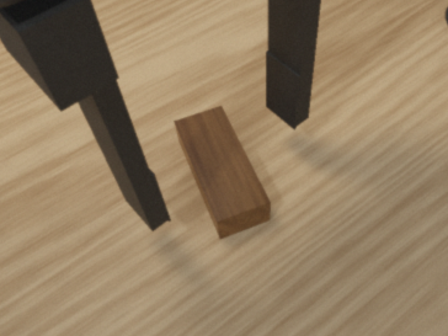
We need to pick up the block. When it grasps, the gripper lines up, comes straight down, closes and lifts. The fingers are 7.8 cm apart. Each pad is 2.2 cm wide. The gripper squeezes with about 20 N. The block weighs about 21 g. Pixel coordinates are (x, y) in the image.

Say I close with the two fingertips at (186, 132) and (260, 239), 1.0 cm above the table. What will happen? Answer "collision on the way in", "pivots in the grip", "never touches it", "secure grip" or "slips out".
collision on the way in
